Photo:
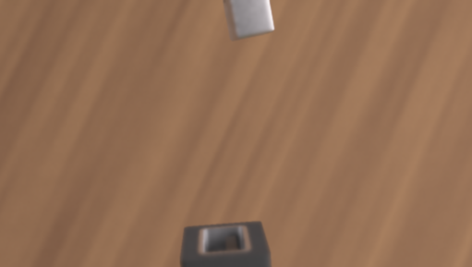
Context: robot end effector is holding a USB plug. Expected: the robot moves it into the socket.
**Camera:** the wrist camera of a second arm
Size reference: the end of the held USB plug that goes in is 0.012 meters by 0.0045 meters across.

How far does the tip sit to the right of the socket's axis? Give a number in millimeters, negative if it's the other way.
5.3
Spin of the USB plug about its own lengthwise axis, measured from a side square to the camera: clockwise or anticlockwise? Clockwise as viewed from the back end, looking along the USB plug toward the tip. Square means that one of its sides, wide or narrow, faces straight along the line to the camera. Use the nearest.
anticlockwise
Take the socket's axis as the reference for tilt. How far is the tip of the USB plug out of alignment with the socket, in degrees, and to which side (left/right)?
7 degrees, right
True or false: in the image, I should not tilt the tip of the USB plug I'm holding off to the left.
False
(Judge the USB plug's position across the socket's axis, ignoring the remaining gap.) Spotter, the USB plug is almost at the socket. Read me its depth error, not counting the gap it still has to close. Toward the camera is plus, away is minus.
-3.6 mm
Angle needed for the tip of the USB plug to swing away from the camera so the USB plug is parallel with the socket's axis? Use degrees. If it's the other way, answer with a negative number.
0
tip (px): (251, 36)
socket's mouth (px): (223, 239)
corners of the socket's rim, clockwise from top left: (203, 229), (242, 226), (246, 250), (203, 253)
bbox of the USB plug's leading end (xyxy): [230, 31, 275, 41]
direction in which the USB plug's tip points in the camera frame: [0.19, 0.96, 0.20]
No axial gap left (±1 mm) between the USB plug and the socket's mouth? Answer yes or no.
no
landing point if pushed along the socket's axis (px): (264, 229)
